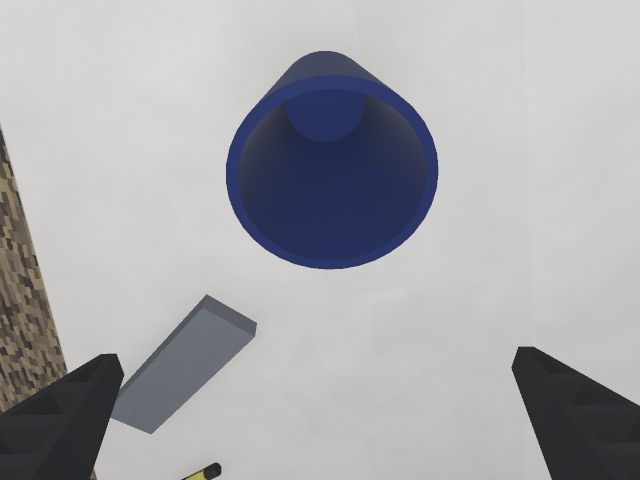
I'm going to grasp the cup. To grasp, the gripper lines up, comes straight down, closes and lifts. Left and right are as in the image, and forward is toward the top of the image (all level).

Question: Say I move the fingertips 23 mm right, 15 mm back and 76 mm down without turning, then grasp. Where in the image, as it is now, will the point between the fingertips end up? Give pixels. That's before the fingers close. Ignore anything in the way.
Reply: [374, 235]

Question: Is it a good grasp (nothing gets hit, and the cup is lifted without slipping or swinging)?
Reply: No

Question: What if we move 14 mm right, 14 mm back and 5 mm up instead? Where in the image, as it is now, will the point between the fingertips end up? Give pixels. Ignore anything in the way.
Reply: [379, 415]

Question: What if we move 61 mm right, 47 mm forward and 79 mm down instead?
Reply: [506, 62]

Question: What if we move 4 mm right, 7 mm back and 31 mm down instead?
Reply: [329, 294]

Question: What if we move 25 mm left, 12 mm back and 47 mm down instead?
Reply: [241, 273]

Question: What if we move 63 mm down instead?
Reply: [316, 218]

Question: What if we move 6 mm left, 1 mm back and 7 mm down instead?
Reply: [294, 341]
